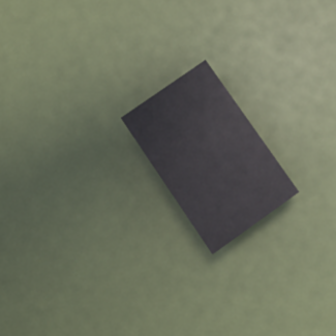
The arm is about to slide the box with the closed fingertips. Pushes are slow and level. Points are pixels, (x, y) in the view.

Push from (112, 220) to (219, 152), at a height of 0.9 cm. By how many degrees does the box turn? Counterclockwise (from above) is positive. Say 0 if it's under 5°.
0
